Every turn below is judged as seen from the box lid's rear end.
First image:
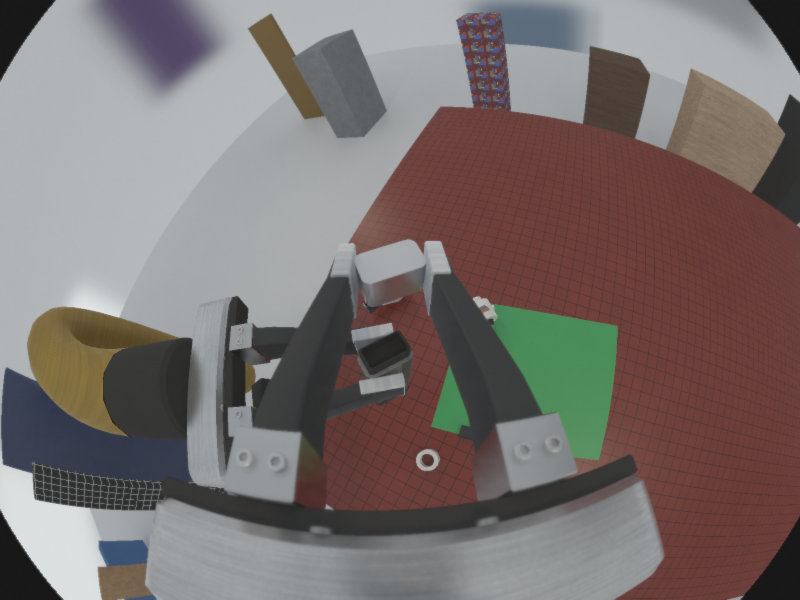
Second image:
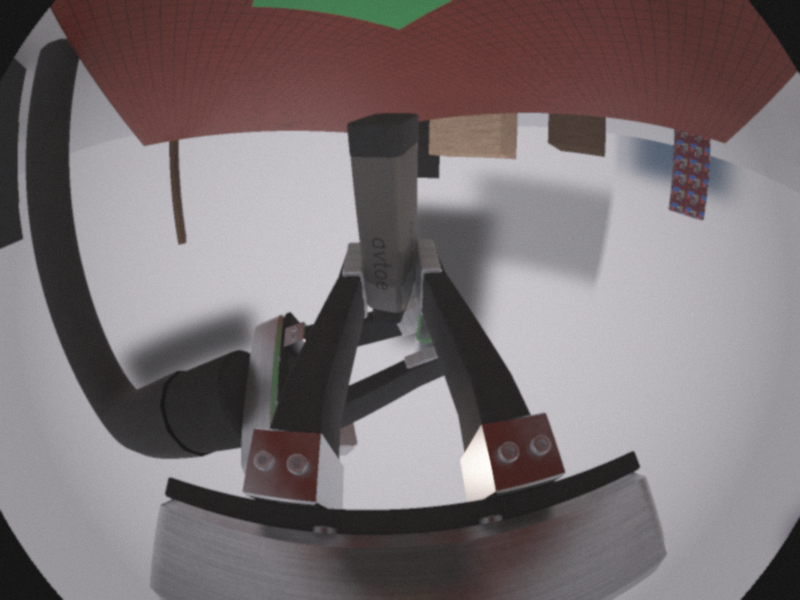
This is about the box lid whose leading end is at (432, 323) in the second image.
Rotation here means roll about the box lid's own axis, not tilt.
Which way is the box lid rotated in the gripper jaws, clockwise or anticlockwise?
Anticlockwise

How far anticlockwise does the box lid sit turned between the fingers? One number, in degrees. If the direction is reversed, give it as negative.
20
